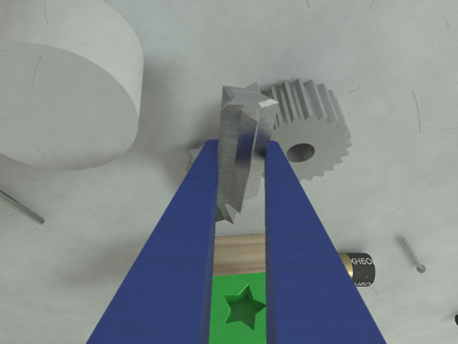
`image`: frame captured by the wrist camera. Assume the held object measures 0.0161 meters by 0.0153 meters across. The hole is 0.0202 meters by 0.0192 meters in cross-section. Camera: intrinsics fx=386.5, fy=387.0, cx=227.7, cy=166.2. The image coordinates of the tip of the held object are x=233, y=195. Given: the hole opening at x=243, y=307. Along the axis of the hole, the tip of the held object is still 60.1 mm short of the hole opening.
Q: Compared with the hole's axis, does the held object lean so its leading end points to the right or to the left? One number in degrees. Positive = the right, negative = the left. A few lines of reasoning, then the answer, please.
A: Leading end at x=233, y=195
30 mm back along its center line: x=241, y=137
If it were straight, that would be at x=233, y=137
The difference has a component of 8.8 px to the right
At about 3.39 px/mm, that's 8.8 / 3.39 = 2.6 mm
Its tail end leans asin(2.6 / 30) = 5° that way, so its leading end points to the left
Final answer: -5
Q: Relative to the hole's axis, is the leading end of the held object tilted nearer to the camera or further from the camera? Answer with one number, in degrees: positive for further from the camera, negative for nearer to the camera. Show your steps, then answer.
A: Leading end at x=233, y=195
30 mm back along its center line: x=241, y=137
If it were straight, that would be at x=233, y=137
The difference has a component of 0.9 px further from the camera
At about 2.48 px/mm, that's 0.9 / 2.48 = 0.4 mm
Its tail end leans asin(0.4 / 30) = 1° that way, so its leading end points nearer to the camera
Final answer: -1
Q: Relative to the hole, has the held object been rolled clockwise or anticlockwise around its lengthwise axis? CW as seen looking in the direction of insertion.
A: clockwise
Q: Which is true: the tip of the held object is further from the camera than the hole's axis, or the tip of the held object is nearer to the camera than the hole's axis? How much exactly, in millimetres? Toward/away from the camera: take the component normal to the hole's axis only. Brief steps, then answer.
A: Leading end at x=233, y=195, hole at x=243, y=307
Gap along the axis ≈ 60.1 mm
Pushed straight in, it lands at x=233, y=267
Its miss has a component of 39.1 px further from the camera
Scale that way ≈ 2.11 px/mm
Offset = 39.1 / 2.11 = 18.5 mm
Final answer: further, 18.5 mm
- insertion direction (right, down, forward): [0.01, 0.63, 0.78]
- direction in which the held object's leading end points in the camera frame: [-0.08, 0.63, 0.77]
